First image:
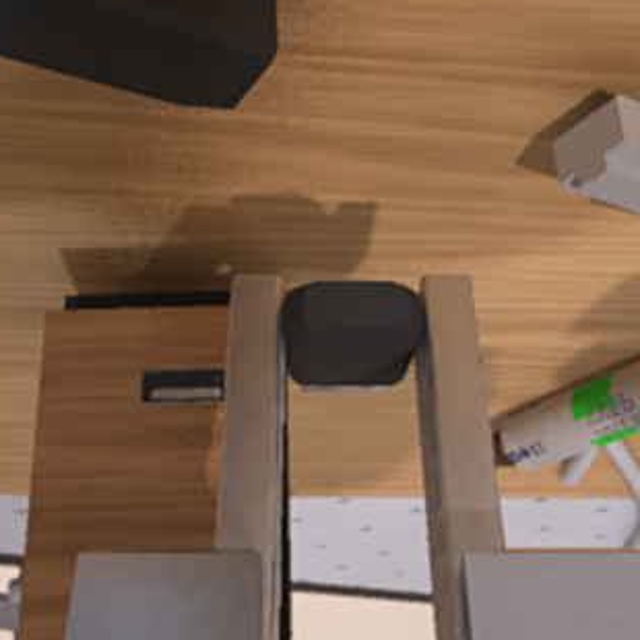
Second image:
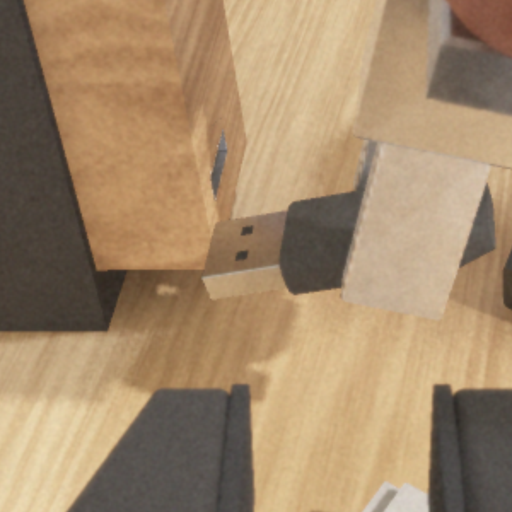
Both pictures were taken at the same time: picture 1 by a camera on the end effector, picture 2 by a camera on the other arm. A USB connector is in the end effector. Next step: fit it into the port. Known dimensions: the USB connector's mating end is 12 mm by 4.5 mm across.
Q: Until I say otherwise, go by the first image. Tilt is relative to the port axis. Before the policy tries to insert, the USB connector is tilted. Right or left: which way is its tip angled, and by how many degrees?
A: Right, 2 degrees

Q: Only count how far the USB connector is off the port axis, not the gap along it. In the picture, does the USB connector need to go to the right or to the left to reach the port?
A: It needs to go to the left.

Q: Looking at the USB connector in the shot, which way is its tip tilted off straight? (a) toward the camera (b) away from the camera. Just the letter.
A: b

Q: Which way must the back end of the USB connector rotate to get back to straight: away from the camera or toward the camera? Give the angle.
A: Away from the camera, 11°
